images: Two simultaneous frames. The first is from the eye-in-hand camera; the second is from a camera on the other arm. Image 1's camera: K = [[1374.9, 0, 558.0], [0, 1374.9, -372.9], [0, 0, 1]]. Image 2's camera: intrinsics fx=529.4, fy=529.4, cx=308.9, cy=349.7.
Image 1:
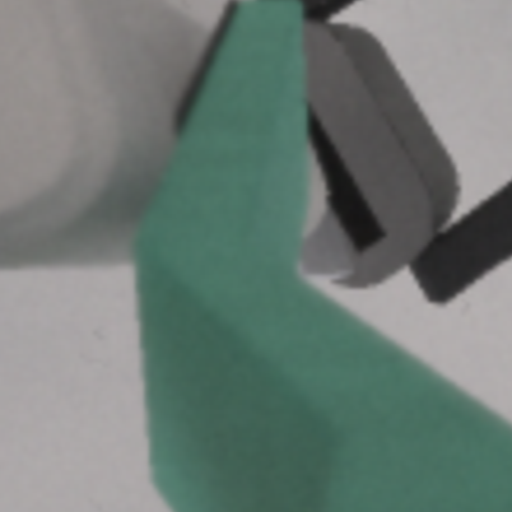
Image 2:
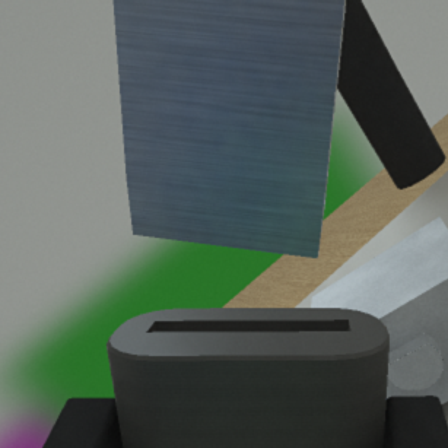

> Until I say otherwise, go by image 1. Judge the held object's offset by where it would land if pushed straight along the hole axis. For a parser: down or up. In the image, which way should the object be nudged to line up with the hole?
up
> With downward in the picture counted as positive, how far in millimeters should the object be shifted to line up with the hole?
-3 mm
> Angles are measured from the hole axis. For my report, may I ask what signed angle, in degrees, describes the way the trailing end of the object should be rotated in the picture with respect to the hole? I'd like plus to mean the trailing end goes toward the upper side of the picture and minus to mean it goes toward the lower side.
-7°
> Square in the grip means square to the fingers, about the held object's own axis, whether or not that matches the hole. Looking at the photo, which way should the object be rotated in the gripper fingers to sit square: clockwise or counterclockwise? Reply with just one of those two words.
clockwise
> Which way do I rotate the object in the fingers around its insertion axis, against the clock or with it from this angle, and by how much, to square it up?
With the clock, 26°
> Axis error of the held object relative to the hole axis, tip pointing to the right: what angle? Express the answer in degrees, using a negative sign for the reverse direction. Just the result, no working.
-2
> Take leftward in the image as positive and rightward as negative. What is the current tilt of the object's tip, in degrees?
2°
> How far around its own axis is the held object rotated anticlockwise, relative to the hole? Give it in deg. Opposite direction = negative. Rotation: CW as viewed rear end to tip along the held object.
-8
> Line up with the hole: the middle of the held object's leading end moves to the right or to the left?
Left
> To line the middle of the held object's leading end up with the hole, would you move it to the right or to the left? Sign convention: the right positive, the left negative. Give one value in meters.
-0.002
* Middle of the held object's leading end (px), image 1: [315, 181]
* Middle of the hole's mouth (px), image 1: [321, 156]
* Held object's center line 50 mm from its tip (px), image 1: [245, 160]
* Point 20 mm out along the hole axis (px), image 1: [294, 166]
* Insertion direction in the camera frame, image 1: [0.03, 0.30, 0.95]
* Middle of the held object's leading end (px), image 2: [224, 245]
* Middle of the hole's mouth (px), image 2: [250, 325]
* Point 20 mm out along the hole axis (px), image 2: [243, 191]
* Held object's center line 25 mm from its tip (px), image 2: [227, 47]
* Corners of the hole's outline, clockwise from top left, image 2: [155, 320], [348, 319], [351, 331], [146, 332]
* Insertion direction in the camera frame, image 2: [0.00, 0.92, 0.39]
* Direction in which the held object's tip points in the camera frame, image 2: [-0.09, 0.87, 0.48]
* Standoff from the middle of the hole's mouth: 0.012 m
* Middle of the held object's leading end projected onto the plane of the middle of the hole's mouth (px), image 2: [230, 325]
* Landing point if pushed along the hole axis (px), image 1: [331, 174]
